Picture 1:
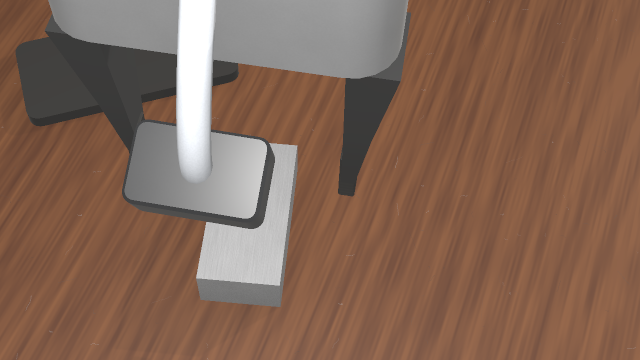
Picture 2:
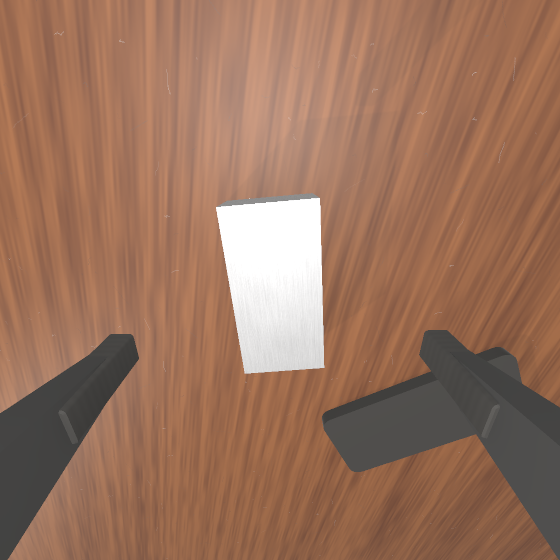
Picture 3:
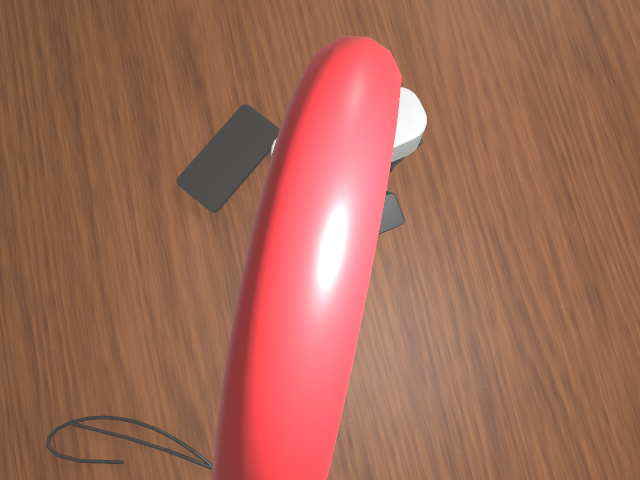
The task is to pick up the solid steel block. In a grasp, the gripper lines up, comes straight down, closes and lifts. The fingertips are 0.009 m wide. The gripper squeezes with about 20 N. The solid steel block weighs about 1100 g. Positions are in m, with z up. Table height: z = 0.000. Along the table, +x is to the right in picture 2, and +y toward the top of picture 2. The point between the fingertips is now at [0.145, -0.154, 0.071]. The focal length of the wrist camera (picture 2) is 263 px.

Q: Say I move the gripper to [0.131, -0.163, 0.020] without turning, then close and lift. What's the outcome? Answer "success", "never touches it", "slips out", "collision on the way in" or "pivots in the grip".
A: success

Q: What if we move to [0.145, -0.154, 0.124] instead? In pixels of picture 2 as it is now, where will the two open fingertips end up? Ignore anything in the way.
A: [4, 512] and [555, 503]

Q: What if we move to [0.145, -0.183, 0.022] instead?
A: [187, 335] and [370, 333]
